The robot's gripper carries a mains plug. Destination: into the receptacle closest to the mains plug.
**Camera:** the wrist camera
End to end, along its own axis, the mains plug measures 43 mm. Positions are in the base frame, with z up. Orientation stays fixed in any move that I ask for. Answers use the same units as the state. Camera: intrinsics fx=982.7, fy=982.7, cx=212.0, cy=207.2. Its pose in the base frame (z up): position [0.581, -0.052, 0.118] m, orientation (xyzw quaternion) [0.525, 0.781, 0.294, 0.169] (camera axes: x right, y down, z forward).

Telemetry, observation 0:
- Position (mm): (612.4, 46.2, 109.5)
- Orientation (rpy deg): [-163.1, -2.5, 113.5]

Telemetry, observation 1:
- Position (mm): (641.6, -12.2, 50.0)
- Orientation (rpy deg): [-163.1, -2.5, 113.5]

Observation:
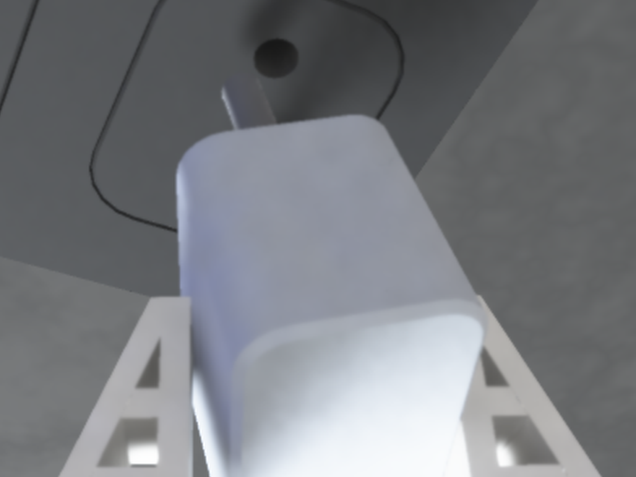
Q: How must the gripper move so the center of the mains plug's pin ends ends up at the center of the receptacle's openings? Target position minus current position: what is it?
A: (-2.4, -0.5, -2.3)
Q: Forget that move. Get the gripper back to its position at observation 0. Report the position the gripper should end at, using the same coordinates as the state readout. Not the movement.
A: (612.4, 46.2, 109.5)
